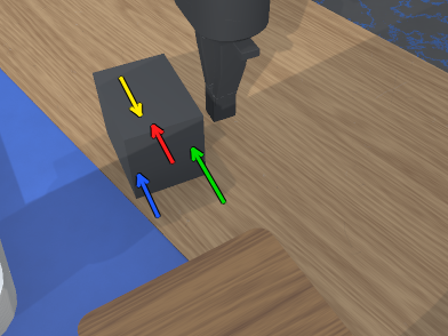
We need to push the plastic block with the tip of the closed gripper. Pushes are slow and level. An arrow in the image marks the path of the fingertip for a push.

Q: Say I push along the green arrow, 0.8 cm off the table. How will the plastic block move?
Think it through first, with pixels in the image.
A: The push goes from (223, 201) to (192, 149).
In the image, it goes mostly up.
The center of mass is at (150, 124). Projected to the push's height, it's at (153, 145).
The push's line passes right of the center of mass.
Pushing up, right of the center of mass, turns it counterclockwise.
Answer: It slides, and turns counterclockwise by about 30° (seen from above).
